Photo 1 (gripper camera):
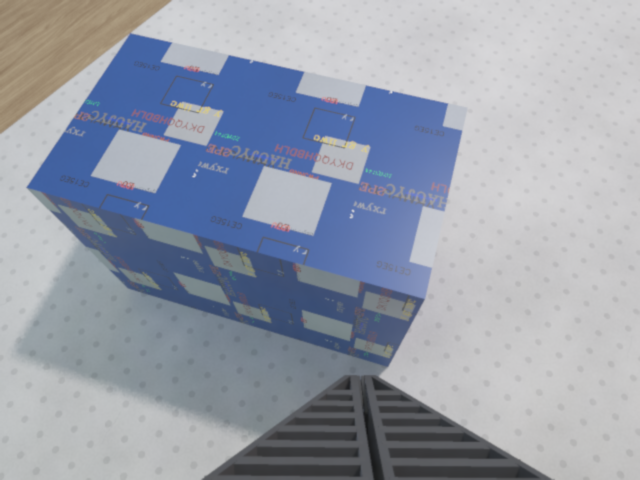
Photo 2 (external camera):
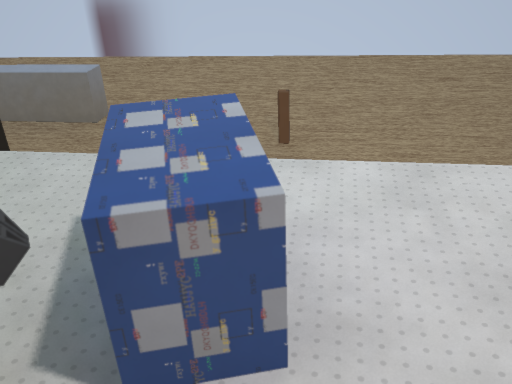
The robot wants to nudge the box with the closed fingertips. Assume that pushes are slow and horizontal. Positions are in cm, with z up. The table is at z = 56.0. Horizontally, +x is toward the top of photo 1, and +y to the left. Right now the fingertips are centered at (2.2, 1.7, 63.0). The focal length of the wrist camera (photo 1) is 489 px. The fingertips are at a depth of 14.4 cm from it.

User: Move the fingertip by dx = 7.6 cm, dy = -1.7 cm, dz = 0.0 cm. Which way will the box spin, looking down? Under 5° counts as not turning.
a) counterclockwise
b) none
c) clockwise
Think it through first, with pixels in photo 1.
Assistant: The push goes from (359, 400) to (398, 181).
In photo 1, it goes mostly up.
The center of mass is at (269, 213). Projected to the push's height, it's at (262, 179).
The push's line passes right of the center of mass.
Pushing up, right of the center of mass, turns it counterclockwise.
Answer: a
